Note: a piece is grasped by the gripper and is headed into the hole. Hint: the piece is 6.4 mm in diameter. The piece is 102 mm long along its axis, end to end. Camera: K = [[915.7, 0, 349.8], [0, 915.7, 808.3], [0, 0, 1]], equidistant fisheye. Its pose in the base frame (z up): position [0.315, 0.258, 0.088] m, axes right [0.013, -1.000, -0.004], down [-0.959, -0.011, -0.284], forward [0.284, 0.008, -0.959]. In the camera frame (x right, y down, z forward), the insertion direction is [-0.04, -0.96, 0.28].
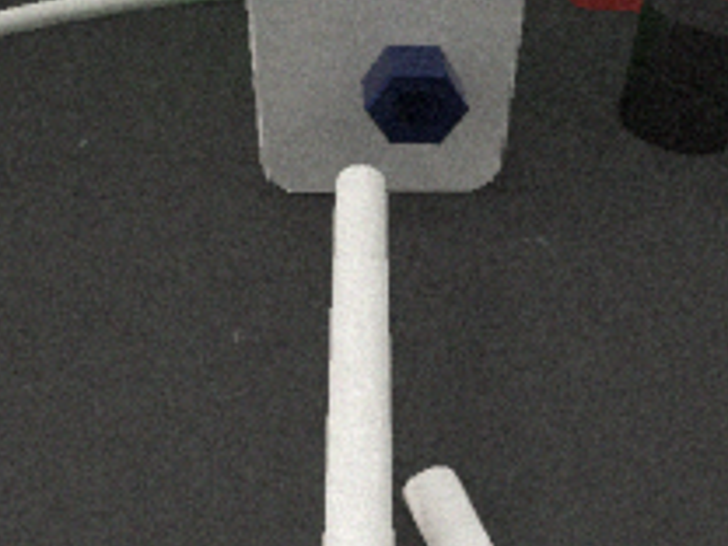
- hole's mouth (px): (417, 110)
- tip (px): (360, 184)
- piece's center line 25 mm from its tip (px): (360, 304)
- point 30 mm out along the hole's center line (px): (441, 235)
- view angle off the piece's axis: 34.7°
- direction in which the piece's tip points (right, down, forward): [0.01, -0.96, 0.28]

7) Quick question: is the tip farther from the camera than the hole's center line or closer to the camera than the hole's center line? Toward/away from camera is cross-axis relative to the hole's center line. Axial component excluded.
farther

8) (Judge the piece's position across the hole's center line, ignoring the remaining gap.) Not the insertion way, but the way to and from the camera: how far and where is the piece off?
4.9 mm too far from the camera

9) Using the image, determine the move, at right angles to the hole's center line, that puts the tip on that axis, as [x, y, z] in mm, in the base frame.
[0.4, -8.0, 6.0]

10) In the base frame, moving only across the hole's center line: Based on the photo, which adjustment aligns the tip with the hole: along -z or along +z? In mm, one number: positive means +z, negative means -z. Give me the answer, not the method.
6.0

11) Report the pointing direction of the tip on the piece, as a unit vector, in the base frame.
[1.00, 0.00, 0.00]
